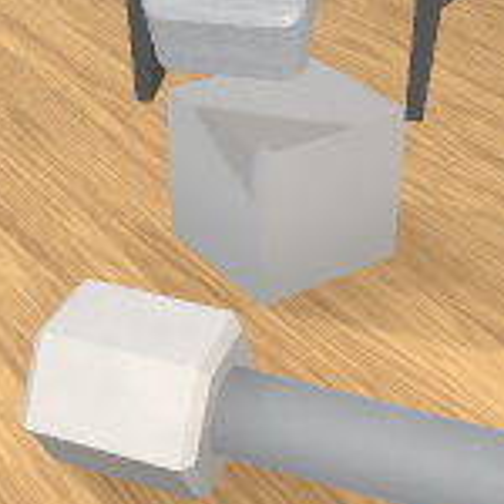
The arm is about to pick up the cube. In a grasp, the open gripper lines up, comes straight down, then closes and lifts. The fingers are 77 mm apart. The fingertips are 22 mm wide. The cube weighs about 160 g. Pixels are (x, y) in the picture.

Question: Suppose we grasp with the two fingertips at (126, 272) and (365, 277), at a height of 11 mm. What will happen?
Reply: It slips out as the fingers close.
